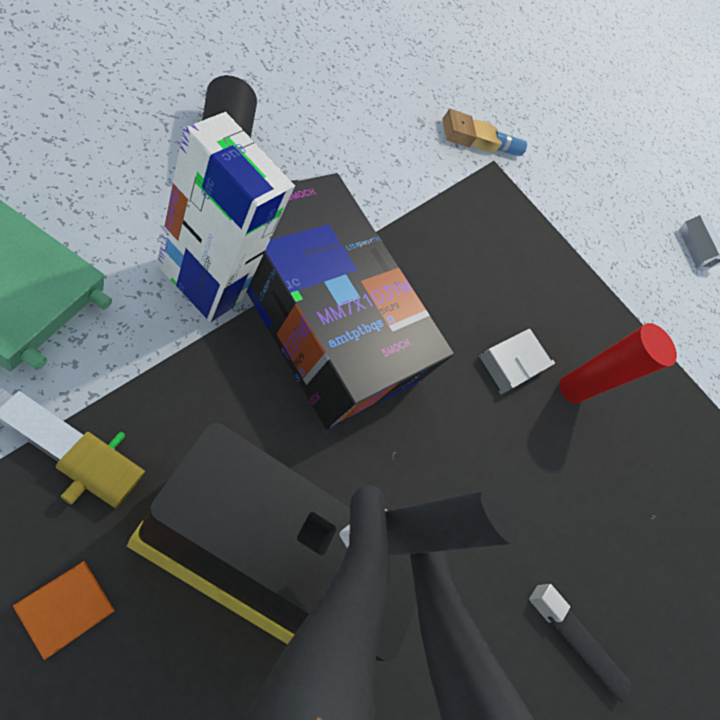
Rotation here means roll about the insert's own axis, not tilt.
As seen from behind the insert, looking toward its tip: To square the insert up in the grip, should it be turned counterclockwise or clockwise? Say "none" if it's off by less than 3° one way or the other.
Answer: counterclockwise
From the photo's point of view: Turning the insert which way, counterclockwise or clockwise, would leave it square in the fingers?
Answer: counterclockwise
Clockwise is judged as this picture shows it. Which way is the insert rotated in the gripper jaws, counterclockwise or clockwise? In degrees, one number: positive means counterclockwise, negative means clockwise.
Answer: -25
